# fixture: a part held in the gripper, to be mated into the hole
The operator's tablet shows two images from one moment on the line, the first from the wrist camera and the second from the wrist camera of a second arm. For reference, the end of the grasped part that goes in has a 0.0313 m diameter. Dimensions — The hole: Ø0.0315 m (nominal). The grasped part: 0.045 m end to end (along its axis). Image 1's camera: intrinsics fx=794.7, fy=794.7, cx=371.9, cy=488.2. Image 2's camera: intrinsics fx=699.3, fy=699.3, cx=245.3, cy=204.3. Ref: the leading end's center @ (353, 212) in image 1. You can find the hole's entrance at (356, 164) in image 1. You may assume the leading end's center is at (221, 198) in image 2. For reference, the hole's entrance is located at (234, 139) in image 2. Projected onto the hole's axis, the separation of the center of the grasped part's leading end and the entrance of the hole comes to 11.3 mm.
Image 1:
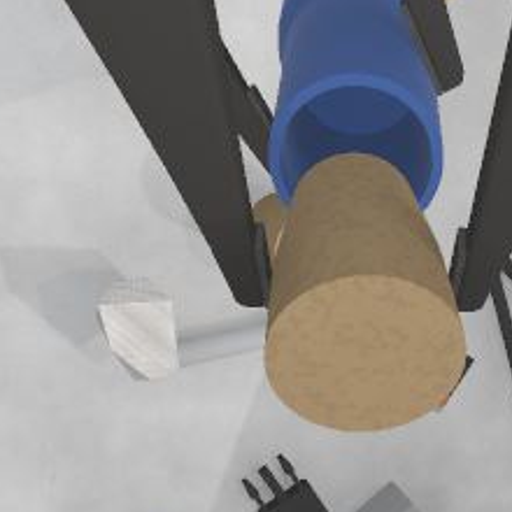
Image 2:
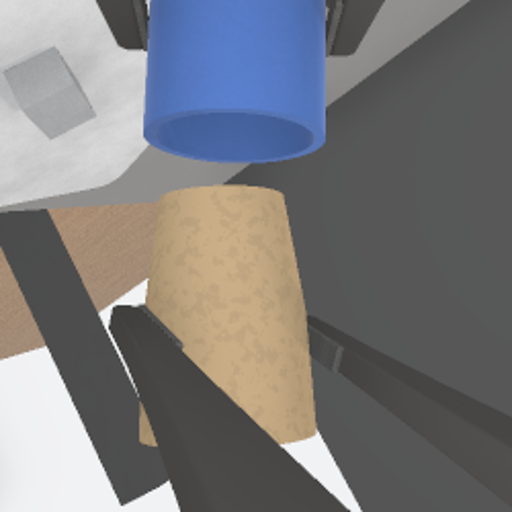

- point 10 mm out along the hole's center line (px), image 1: (355, 189)
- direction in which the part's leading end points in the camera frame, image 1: [-0.06, -0.76, 0.64]
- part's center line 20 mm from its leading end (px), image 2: (224, 299)
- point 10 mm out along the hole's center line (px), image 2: (233, 188)
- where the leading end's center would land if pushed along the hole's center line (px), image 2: (223, 143)
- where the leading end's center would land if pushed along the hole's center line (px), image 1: (354, 182)
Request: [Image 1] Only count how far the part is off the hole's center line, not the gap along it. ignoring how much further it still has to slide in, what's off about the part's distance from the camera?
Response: it's too far
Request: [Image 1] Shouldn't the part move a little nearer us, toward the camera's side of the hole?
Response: Yes
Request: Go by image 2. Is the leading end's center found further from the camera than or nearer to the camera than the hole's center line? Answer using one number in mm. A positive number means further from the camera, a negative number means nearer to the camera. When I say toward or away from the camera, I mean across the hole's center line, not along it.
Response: 3
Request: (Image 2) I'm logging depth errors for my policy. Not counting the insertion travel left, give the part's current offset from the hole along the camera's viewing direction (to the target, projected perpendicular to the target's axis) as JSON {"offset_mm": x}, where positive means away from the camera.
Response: {"offset_mm": 3}
